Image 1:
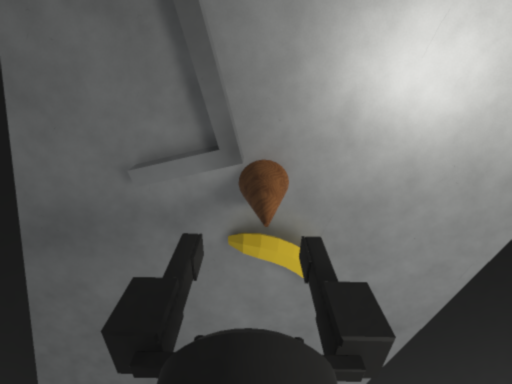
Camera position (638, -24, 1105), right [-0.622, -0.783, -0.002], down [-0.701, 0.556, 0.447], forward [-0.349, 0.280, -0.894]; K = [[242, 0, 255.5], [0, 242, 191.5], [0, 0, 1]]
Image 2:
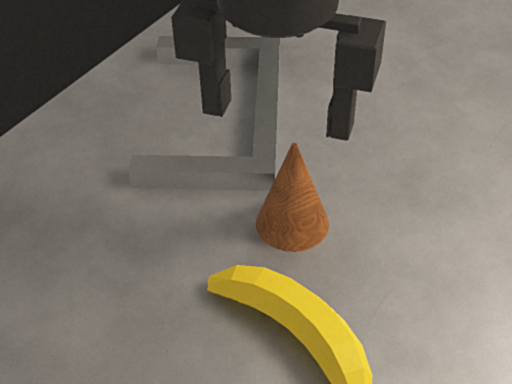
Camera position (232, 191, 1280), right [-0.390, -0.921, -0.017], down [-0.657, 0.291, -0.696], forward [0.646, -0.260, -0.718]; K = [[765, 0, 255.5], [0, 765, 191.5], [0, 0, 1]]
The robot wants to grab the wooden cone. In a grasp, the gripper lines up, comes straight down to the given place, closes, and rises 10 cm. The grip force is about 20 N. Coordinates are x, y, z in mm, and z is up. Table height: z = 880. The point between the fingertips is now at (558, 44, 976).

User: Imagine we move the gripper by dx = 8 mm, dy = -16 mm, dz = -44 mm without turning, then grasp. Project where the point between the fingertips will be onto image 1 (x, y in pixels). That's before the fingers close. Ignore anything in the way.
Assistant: (262, 194)

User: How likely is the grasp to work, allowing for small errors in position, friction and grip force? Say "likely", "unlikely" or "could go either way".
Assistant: could go either way
